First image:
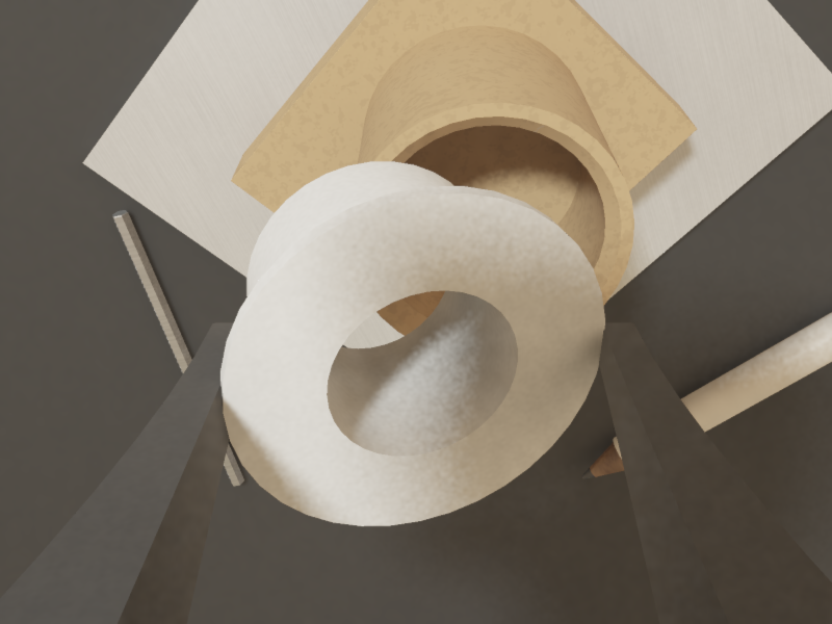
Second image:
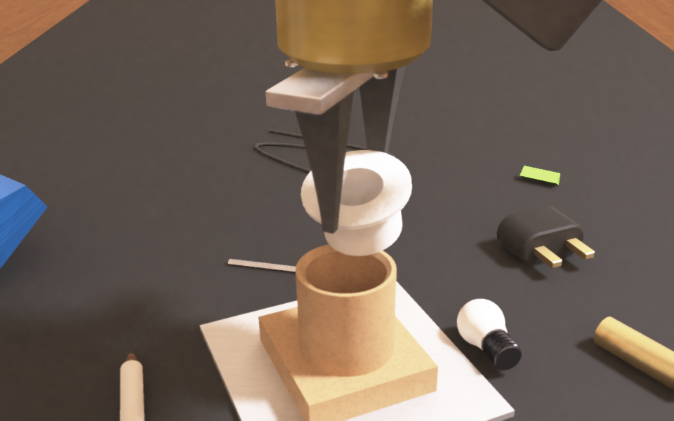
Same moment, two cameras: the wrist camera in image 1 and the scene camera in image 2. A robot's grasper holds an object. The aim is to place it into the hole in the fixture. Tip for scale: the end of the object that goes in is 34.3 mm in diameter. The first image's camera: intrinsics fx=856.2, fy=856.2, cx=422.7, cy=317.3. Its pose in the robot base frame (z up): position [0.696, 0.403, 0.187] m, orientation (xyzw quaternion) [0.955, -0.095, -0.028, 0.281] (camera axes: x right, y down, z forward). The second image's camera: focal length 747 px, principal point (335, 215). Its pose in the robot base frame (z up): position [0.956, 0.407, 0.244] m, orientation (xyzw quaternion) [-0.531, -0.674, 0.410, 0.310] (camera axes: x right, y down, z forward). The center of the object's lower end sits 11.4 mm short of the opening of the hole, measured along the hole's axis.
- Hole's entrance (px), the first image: (490, 242)
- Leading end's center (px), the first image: (371, 278)
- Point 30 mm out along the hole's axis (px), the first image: (506, 358)
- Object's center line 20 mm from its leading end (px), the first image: (414, 357)
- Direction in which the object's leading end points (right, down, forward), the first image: [-0.31, -0.52, 0.80]
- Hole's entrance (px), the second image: (345, 267)
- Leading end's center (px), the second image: (362, 226)
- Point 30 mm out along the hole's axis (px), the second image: (345, 205)
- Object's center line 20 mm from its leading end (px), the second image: (357, 193)
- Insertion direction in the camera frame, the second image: [0.02, 0.88, 0.47]
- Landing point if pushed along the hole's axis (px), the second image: (362, 249)
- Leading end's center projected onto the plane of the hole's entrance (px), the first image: (375, 240)

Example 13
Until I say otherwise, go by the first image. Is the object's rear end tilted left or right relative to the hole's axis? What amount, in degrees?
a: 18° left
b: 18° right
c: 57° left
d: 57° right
b

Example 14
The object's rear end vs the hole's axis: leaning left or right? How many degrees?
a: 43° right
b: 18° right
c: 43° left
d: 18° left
b

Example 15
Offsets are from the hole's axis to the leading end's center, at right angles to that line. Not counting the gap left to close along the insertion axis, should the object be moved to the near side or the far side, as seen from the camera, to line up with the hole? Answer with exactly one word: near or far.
far

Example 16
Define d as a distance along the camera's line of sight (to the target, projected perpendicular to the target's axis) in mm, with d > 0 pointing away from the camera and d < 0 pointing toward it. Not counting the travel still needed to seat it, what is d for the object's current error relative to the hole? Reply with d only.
-0.8

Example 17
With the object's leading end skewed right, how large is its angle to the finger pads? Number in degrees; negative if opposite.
-18

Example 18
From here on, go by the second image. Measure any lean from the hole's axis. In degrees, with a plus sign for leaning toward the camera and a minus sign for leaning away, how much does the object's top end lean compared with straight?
+16°

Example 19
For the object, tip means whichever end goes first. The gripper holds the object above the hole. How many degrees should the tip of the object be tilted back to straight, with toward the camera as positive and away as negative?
+16°
